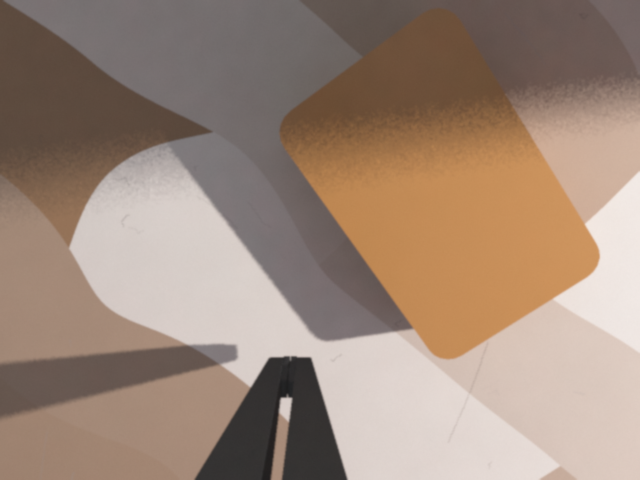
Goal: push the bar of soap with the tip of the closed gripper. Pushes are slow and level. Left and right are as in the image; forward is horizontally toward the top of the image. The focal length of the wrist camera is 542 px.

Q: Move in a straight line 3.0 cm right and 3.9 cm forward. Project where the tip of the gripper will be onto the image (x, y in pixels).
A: [399, 234]

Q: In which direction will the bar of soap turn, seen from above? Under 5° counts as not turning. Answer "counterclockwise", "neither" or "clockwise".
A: neither
